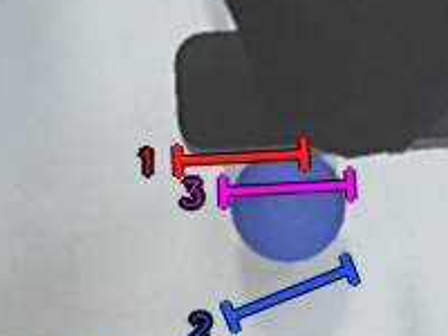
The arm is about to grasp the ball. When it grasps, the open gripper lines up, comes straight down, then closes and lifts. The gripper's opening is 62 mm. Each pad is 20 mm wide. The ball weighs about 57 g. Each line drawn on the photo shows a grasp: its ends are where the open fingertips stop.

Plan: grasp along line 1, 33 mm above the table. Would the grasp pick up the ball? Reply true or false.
false
